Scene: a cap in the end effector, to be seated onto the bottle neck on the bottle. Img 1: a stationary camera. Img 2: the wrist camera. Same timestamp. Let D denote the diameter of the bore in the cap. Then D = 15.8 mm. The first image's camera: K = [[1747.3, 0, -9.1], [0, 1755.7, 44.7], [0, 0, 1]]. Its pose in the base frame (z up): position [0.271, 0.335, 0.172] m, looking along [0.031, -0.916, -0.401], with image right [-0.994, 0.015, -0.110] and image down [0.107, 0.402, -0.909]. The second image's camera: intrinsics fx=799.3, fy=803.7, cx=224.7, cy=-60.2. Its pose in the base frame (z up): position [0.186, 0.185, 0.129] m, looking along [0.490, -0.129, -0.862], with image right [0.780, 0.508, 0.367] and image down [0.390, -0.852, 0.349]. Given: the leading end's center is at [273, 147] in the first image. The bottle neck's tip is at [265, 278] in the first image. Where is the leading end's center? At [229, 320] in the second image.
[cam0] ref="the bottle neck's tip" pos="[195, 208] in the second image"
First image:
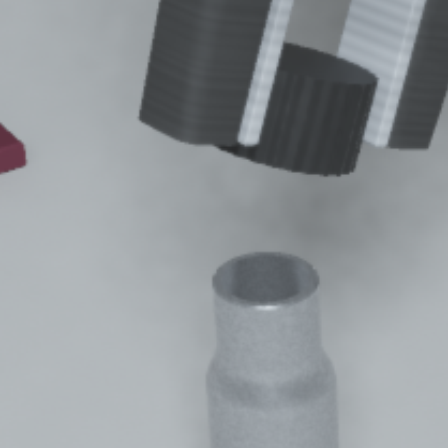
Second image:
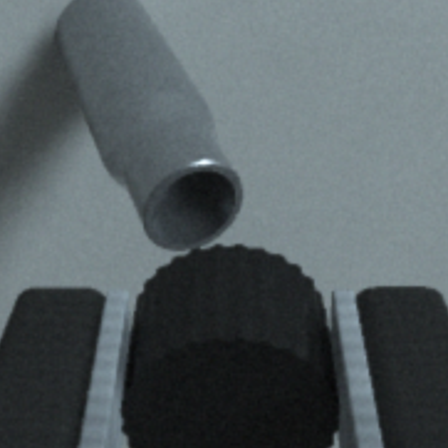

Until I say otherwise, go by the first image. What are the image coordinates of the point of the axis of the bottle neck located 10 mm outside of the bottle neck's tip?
[261, 210]
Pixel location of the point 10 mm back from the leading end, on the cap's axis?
[292, 71]
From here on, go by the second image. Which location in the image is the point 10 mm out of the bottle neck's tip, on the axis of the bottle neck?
[223, 262]
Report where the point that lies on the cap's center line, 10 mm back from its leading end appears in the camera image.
[230, 405]
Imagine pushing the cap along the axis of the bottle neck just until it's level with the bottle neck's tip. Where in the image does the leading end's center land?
[177, 212]
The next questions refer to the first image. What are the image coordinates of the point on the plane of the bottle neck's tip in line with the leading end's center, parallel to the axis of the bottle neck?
[279, 271]
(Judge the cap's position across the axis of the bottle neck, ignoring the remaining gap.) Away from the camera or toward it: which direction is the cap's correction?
Toward the camera.
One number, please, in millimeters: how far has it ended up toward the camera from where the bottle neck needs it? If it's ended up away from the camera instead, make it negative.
-1.5 mm
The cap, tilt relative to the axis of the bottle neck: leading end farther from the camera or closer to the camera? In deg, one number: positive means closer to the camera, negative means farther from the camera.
14.1
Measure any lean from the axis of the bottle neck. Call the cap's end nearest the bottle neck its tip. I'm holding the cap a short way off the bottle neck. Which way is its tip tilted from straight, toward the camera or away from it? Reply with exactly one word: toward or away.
toward
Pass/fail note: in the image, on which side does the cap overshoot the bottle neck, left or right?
Right
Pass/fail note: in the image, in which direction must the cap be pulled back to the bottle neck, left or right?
Left
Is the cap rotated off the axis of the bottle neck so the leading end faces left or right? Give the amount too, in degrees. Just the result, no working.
16.7° left
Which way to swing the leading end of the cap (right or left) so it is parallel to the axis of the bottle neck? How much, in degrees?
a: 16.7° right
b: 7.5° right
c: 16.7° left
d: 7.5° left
a
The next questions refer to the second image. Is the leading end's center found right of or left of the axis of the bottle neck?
left
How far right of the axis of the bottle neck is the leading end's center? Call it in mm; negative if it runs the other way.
-2.2
